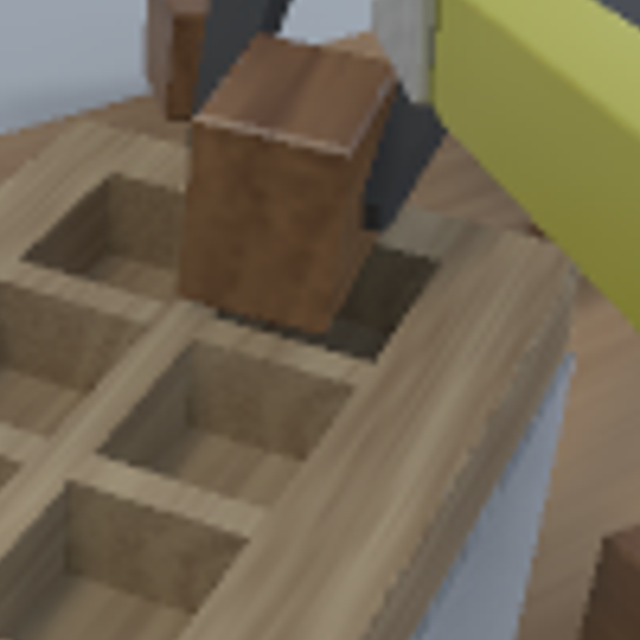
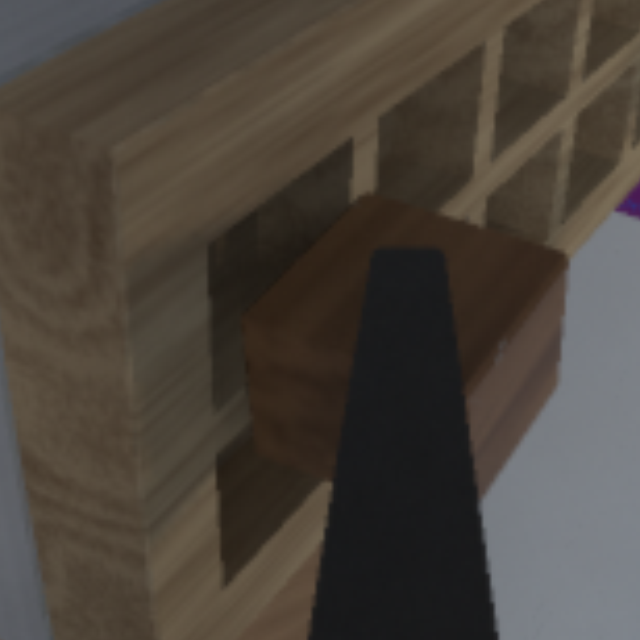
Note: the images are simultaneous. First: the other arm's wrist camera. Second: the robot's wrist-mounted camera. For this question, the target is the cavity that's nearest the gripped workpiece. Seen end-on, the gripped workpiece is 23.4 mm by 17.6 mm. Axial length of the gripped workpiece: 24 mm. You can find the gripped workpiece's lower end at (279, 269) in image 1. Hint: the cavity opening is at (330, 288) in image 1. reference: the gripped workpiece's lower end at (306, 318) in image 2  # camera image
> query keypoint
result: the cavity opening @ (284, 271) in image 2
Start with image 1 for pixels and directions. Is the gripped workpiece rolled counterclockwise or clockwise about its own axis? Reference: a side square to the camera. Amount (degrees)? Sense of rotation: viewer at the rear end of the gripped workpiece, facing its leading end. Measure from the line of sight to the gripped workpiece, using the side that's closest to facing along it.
clockwise, 13°

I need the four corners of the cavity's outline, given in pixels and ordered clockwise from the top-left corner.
(292, 221), (443, 261), (373, 363), (211, 316)

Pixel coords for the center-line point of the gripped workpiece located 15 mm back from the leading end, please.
(293, 156)

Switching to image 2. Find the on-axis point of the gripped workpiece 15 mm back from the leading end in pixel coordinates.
(436, 363)

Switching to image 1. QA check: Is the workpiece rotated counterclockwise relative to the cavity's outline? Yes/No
Yes

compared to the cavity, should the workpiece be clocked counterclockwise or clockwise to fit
clockwise

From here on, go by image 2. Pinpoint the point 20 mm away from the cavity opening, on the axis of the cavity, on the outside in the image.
(463, 337)

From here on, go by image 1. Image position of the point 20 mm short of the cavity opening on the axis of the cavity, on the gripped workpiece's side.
(349, 135)

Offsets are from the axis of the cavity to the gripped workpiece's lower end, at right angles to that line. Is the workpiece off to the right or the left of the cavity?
It's off to the left.

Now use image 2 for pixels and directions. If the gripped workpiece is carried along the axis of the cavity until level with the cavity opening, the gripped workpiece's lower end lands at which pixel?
(292, 313)

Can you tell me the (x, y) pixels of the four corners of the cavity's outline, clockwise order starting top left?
(207, 245), (354, 135), (347, 292), (213, 416)

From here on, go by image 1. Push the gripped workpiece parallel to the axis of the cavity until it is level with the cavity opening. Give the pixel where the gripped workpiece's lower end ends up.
(278, 281)
